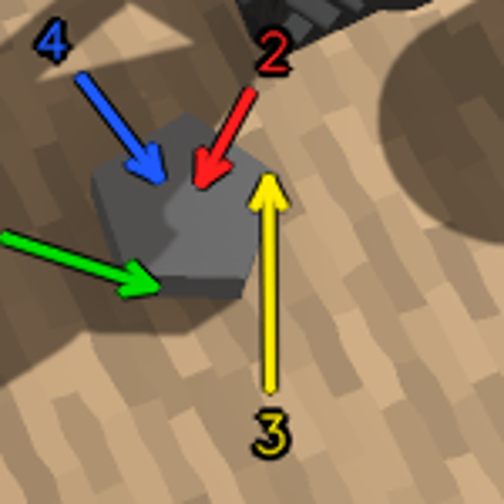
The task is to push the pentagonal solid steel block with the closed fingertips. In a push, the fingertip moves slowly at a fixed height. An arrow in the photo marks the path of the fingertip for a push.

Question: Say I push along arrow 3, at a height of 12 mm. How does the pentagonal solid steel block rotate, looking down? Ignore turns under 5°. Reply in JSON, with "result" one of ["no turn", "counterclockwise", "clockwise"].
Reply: {"result": "counterclockwise"}
